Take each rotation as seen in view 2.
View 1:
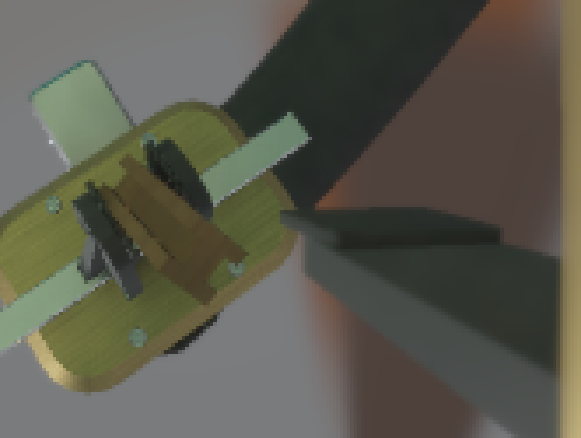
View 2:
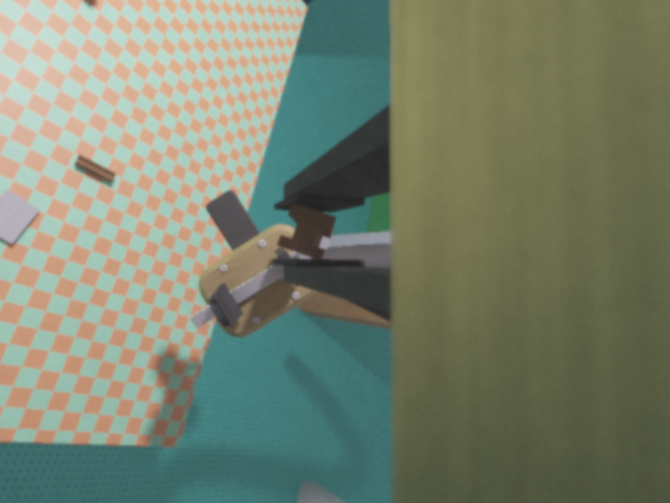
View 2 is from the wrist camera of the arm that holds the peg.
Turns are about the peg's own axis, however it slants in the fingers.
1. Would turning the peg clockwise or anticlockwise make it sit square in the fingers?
Anticlockwise
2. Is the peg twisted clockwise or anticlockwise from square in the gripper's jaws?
Clockwise
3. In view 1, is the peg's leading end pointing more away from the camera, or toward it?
Toward
